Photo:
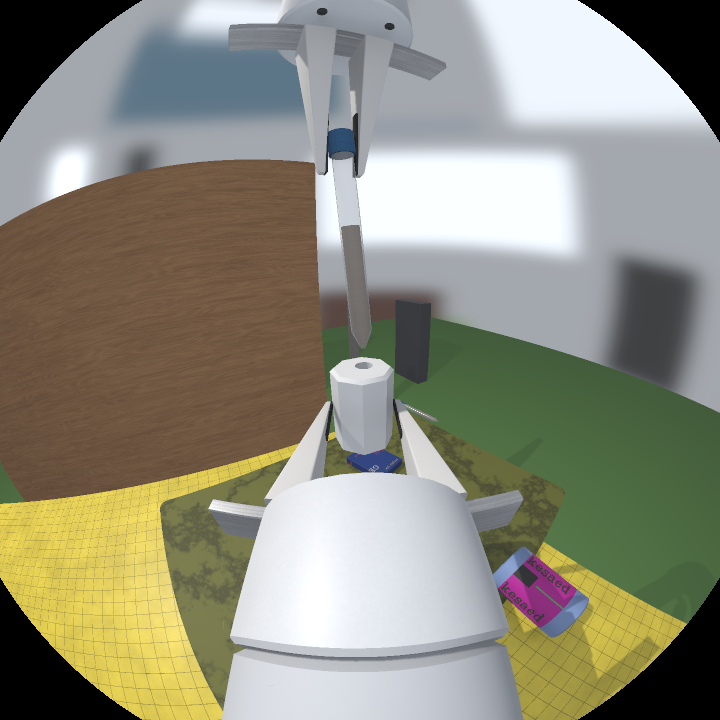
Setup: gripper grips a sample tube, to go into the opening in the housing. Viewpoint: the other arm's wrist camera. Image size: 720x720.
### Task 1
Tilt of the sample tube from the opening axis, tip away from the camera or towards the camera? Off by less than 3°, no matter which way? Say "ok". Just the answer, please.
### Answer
ok

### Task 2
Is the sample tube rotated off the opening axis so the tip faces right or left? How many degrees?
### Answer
Right, 4°

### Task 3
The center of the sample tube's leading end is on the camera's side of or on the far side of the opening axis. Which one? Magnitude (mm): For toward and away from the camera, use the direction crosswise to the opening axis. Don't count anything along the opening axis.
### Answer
Camera's side, 27.5 mm

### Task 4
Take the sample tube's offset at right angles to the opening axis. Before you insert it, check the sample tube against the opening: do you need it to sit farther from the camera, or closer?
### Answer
Farther

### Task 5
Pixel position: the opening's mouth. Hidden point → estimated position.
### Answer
[363, 365]

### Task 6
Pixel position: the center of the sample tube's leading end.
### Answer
[363, 347]

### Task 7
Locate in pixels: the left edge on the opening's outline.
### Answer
[354, 365]

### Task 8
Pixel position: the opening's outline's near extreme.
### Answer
[364, 369]

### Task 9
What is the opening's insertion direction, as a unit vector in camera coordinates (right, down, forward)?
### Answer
[0.03, 0.93, 0.37]

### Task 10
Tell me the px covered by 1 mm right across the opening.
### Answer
1.6

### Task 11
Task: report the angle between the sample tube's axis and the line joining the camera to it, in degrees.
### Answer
69°

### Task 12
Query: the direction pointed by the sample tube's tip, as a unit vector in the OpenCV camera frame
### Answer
[0.10, 0.91, 0.39]

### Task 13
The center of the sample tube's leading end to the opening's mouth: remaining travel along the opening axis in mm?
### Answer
20.9 mm

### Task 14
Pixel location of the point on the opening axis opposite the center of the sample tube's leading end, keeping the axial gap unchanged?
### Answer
[362, 332]

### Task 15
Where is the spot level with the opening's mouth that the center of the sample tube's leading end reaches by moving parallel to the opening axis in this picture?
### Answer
[364, 386]

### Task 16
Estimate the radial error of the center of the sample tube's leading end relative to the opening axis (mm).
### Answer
27.5 mm
